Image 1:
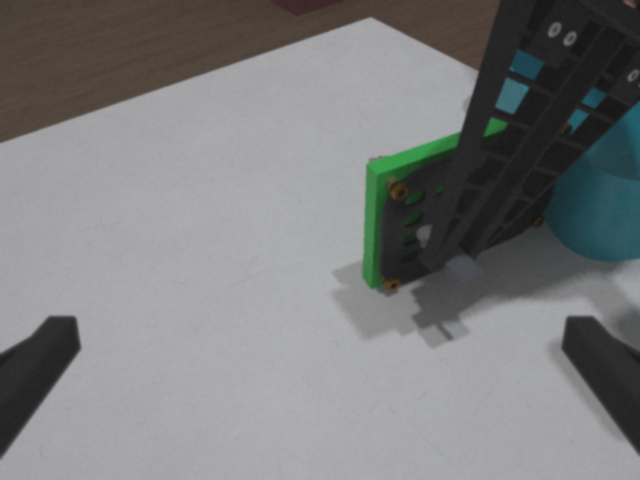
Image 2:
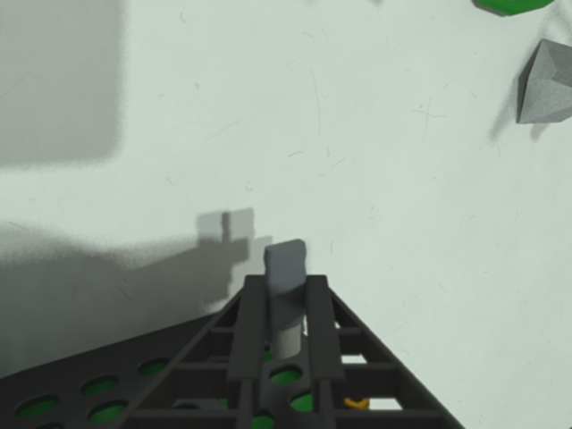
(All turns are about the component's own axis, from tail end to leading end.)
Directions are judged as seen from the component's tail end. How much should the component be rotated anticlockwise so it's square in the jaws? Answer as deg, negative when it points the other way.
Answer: -31
